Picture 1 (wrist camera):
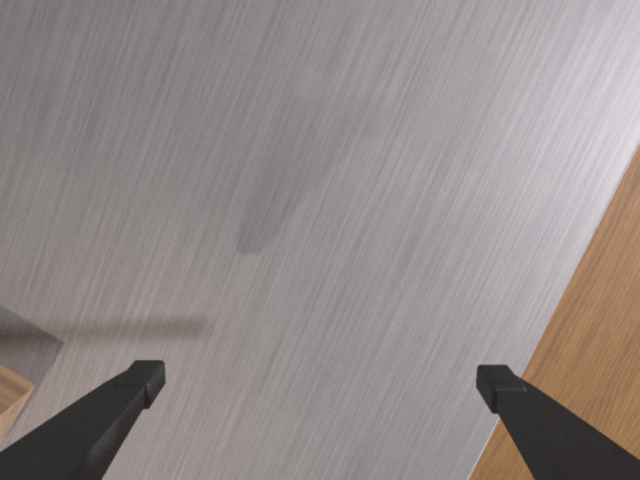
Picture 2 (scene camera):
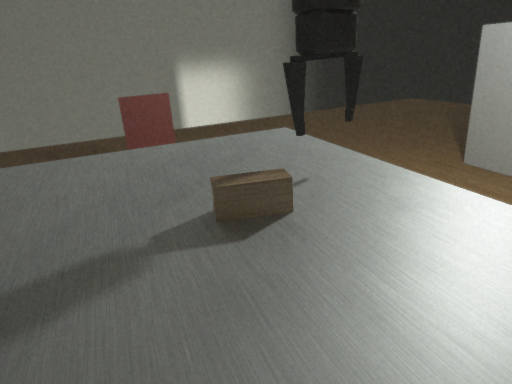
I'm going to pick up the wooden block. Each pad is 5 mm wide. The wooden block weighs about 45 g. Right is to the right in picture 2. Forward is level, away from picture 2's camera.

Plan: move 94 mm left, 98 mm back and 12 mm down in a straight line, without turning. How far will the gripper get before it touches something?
All the way
